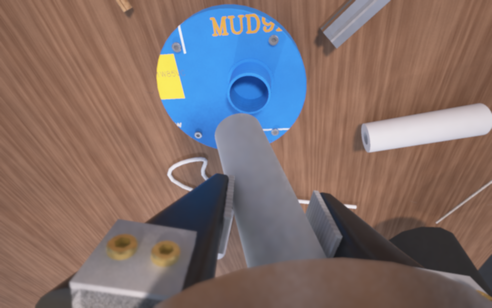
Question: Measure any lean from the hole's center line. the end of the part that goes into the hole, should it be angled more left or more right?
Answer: right
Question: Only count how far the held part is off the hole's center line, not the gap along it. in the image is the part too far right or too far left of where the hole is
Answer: too far left
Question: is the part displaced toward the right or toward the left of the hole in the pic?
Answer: toward the left
